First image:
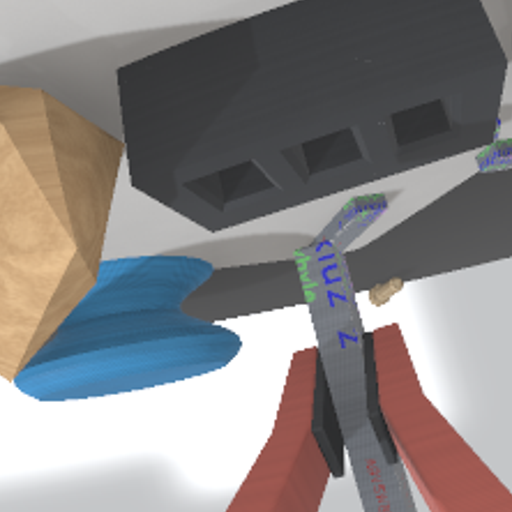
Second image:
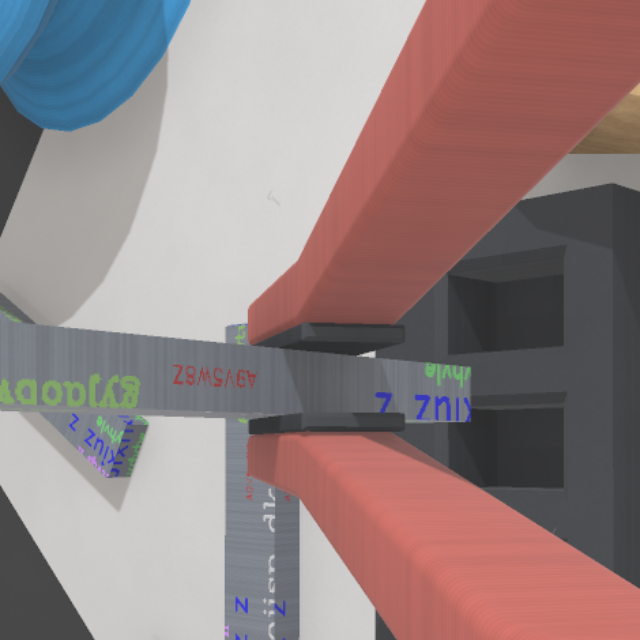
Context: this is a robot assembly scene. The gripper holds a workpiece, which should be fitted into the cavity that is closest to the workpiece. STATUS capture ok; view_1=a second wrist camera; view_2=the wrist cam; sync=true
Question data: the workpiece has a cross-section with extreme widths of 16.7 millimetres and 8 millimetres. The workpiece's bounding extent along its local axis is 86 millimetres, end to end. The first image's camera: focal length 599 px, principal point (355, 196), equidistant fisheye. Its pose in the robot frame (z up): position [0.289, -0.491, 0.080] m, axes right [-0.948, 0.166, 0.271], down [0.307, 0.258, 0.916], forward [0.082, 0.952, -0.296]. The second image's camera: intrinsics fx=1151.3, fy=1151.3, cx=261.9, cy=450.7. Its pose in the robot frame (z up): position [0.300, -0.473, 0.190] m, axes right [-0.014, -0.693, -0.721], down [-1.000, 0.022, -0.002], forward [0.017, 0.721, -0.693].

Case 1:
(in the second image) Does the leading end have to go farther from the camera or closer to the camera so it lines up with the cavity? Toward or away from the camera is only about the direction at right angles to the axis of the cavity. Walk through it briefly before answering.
The second image: leading end at (425, 396), cavity at (497, 447)
The first image: leading end at (319, 252), cavity at (329, 157)
Let g be the gap along the axis, d the offset away from the second image's camera, and s the offset downward in the second image
s ≈ -7.7 mm
In the second image it looks 10.8 mm out along the axis: 0.57 g + 0.82 d + 0.03 s = 10.8
In the first image it looks 19.3 mm out along the axis: 0.93 g + 0.36 d - 0.02 s = 19.3
Solving: g = 21.0 mm, d = -1.2 mm
So: Farther

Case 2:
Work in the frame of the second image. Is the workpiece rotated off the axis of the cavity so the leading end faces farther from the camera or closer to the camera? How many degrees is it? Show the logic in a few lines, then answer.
If it were straight, the workpiece would be seen about 38° from end-on
It's seen about 36° from end-on
Its back end leans 38 - 36 = 2° closer to the camera, so its leading end points farther from the camera
So: Farther, 2 degrees

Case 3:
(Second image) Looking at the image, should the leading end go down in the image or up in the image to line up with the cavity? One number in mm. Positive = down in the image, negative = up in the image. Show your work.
Leading end at (425, 396), cavity at (497, 447)
Gap along the axis ≈ 21.0 mm
Pushed straight in, it lands at (505, 400)
Its miss has a component of 47.0 px up in the image
Scale that way ≈ 6.07 px/mm
Offset = 47.0 / 6.07 = 7.7 mm
So: 7.7

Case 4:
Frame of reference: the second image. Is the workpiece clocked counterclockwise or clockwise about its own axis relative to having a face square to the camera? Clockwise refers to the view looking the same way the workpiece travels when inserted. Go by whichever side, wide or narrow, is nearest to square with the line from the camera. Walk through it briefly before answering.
Across its leading end, its midline runs from (425, 419) to (425, 372)
Square to the camera, that would run from (423, 419) to (427, 372)
So it's rolled about 5° counterclockwise
So: Counterclockwise

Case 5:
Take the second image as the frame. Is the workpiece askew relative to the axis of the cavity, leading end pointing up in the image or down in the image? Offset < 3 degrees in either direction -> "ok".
ok
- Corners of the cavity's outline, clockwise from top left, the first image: (288, 150), (351, 130), (365, 164), (311, 181)
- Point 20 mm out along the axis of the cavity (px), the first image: (353, 239)
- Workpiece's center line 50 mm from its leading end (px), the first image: (381, 476)
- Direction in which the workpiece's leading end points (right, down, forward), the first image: [-0.26, -0.91, 0.32]
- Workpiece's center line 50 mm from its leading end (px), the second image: (177, 380)
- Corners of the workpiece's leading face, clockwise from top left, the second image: (384, 375), (469, 370), (469, 418), (384, 420)
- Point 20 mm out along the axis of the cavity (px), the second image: (422, 447)
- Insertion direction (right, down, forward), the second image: [0.72, 0.00, 0.69]
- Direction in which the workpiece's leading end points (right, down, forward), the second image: [0.70, 0.00, 0.71]
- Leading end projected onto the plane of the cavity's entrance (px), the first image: (296, 166)
